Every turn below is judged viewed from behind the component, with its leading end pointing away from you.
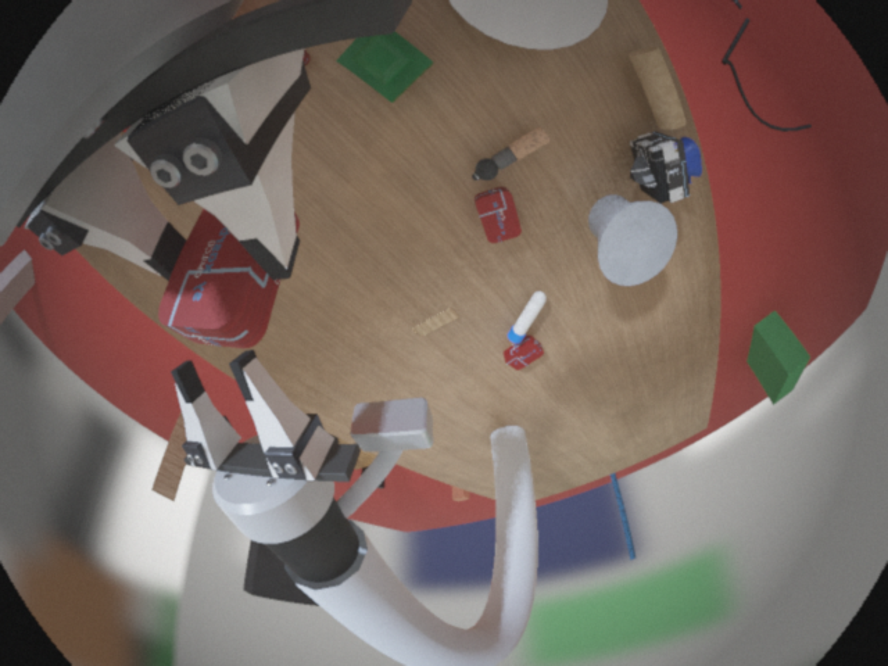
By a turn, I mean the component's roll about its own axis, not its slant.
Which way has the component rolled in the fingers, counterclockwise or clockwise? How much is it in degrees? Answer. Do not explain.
Clockwise, 3 degrees

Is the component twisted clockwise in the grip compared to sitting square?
Yes
